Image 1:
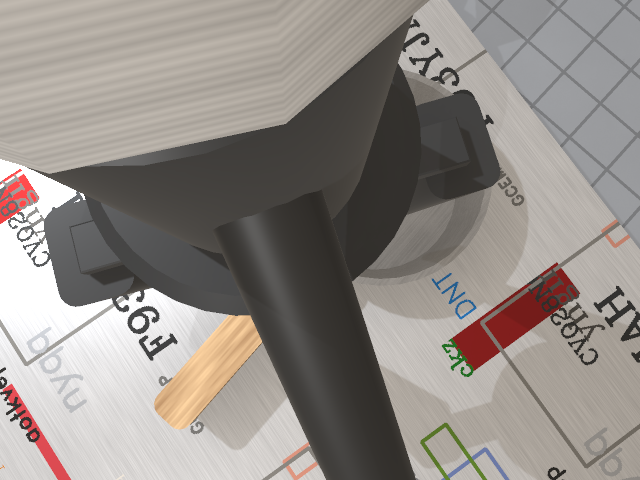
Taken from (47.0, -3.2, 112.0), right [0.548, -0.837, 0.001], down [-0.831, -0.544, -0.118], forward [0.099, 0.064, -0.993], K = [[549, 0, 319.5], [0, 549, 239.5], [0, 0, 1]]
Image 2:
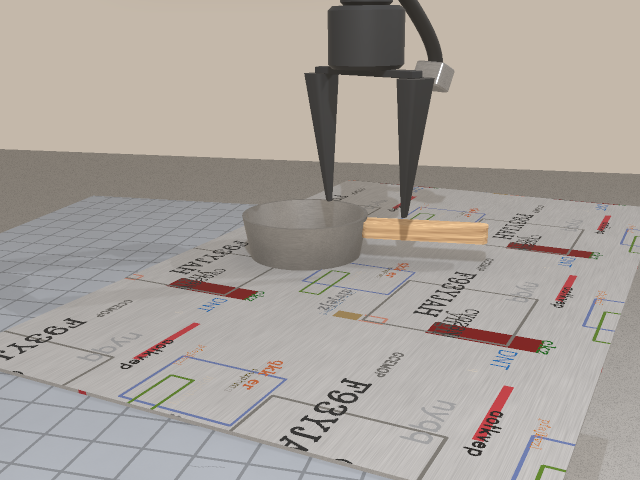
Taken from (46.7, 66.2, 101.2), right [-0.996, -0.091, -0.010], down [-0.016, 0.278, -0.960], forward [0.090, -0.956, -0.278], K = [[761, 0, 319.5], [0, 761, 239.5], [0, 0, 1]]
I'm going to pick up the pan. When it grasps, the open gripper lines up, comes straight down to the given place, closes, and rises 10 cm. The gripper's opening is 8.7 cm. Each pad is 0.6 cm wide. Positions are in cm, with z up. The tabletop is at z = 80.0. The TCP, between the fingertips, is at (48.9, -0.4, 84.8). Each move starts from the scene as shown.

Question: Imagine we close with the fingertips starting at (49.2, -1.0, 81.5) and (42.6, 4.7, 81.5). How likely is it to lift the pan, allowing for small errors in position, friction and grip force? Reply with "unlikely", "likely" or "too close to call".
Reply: unlikely

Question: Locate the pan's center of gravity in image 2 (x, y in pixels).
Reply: (315, 239)

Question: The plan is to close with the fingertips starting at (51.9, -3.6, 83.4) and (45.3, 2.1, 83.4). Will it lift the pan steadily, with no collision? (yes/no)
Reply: no
